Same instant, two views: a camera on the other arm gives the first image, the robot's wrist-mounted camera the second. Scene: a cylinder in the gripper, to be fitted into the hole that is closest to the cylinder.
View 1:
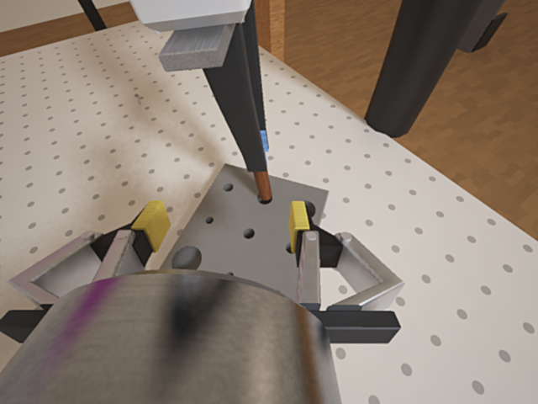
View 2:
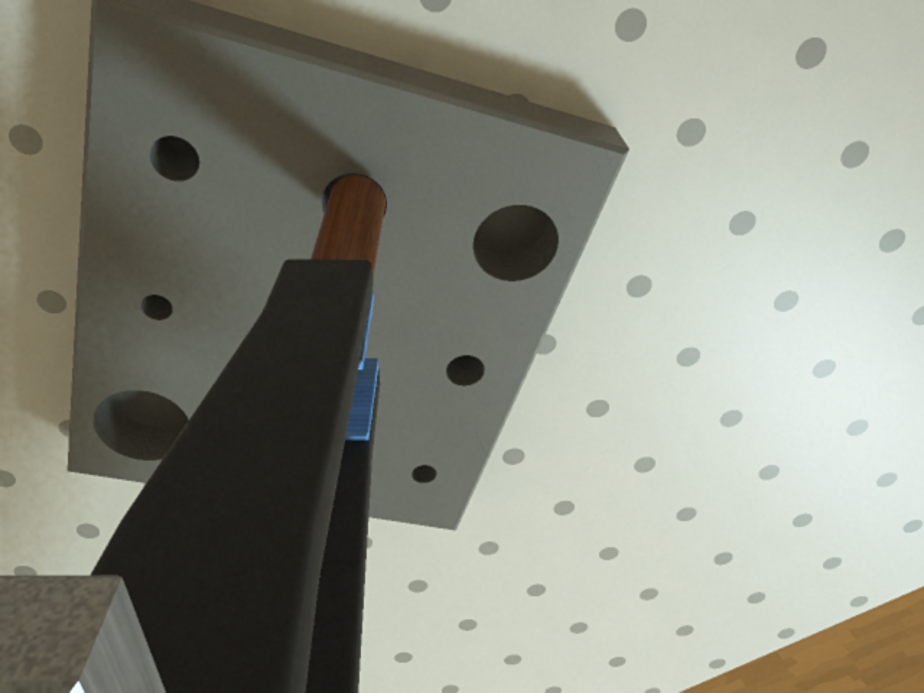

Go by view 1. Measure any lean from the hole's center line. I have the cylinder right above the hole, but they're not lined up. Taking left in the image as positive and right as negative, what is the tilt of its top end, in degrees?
4.4°

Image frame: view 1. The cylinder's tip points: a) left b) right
b

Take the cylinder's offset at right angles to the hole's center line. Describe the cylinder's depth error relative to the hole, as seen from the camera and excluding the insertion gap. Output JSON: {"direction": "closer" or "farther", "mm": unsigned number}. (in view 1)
{"direction": "farther", "mm": 2.0}

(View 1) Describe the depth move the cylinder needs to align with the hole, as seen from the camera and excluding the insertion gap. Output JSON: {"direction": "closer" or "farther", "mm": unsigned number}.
{"direction": "closer", "mm": 2.0}

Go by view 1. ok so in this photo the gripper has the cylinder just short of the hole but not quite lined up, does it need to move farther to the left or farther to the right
farther to the left
